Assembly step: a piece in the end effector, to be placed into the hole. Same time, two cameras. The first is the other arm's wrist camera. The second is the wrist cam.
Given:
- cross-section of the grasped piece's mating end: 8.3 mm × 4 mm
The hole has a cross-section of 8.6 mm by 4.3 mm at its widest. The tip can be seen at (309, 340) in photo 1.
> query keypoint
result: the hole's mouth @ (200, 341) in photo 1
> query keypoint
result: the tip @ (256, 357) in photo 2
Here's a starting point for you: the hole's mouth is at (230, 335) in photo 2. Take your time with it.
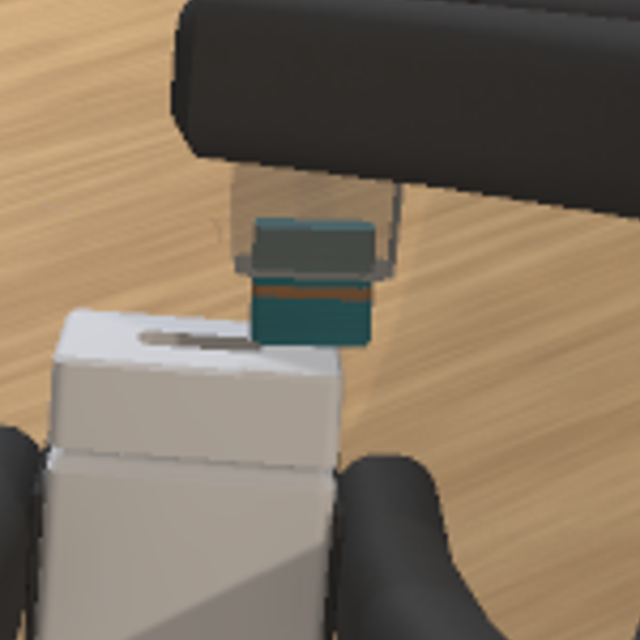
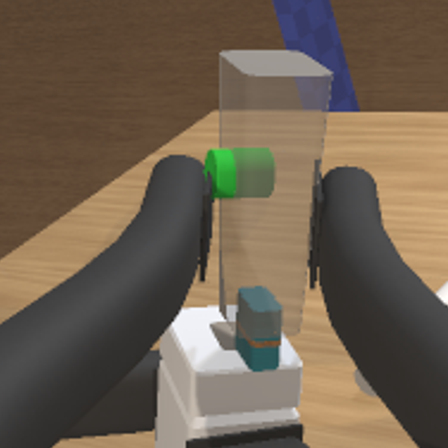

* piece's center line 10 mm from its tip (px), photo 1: (315, 198)
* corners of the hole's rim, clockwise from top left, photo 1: (140, 330), (262, 339), (262, 353), (137, 344)
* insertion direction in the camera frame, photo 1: [-0.08, 0.98, 0.20]
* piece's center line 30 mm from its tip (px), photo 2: (270, 135)
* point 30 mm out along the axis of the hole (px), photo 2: (243, 123)
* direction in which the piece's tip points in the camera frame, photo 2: [-0.07, 0.97, 0.22]
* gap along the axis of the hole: 0.0 cm
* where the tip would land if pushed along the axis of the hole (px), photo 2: (256, 360)
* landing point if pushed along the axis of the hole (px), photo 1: (309, 344)

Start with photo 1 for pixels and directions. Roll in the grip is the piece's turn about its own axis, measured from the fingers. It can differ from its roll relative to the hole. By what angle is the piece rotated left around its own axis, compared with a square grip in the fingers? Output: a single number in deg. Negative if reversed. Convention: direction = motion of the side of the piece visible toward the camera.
-18

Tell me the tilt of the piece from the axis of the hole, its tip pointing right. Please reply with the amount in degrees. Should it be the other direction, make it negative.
2

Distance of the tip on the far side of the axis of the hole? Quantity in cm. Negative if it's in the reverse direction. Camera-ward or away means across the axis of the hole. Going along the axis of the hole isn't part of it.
0.2

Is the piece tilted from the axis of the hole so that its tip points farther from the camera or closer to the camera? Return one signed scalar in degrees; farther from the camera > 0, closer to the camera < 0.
0

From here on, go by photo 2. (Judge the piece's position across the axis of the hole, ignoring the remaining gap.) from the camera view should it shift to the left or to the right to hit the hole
to the left

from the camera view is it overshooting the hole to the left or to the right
to the right
